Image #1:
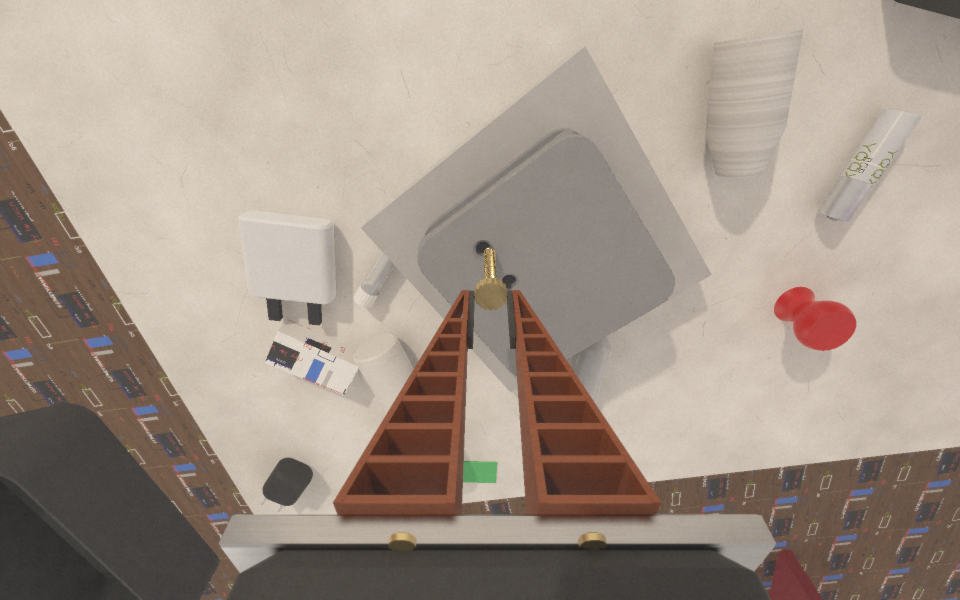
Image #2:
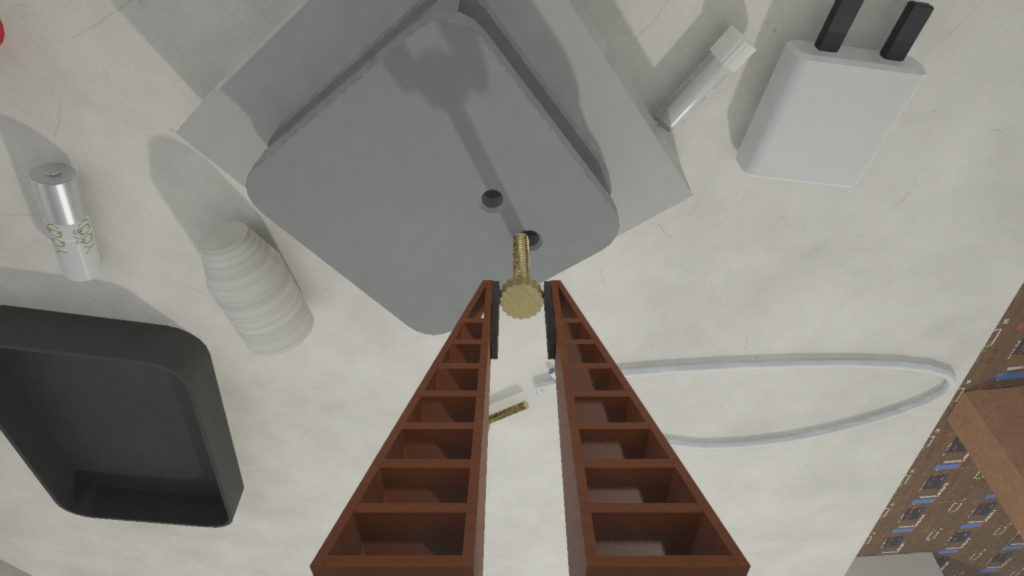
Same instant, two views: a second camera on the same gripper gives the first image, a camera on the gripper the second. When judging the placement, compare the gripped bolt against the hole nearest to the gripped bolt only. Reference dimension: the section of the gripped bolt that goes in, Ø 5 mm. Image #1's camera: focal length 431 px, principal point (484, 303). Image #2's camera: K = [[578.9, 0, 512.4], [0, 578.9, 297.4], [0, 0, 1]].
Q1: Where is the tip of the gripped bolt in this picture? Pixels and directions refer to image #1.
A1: (489, 252)
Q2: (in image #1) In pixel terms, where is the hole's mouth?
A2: (483, 250)
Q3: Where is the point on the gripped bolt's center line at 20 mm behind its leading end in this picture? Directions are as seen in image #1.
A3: (490, 277)
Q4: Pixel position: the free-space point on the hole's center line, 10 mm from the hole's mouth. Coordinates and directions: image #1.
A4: (483, 258)
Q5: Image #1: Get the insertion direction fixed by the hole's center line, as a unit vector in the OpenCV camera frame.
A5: [0.00, -0.46, 0.89]
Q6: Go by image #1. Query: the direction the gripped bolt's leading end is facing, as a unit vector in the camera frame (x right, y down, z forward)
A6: [0.00, -0.58, 0.82]
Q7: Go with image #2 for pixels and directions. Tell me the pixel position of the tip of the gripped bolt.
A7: (520, 239)
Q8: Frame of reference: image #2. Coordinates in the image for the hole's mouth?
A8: (529, 240)
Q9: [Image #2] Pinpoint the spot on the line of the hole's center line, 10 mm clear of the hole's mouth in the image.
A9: (529, 261)
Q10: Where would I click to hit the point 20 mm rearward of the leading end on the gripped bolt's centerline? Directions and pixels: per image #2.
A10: (521, 275)
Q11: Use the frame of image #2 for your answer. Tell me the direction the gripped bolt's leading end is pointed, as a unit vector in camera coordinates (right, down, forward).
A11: [0.00, -0.59, 0.80]
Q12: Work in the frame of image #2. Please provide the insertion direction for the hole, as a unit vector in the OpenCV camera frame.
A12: [0.00, -0.70, 0.71]
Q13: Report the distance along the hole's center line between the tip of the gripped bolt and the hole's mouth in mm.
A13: 0.5 mm
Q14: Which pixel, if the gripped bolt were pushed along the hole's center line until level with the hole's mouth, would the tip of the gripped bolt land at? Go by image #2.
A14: (520, 238)
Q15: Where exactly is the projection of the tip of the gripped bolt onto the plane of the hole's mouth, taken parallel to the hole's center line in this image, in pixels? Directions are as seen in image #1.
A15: (489, 252)
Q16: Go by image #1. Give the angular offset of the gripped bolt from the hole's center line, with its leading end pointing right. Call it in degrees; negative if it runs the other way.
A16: 0
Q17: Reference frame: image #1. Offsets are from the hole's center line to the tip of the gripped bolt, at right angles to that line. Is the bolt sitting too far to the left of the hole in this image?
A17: No
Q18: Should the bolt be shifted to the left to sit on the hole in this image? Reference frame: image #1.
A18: Yes
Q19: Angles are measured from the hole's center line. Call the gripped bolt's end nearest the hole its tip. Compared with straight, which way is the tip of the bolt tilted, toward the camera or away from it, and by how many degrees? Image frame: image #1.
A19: Toward the camera, 8°
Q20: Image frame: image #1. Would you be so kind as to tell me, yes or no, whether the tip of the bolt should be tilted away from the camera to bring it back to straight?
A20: Yes
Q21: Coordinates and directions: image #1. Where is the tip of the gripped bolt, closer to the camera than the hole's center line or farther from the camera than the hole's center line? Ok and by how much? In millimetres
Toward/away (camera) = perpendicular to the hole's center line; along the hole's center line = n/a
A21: 1.0 mm farther
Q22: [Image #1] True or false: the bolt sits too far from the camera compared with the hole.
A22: True
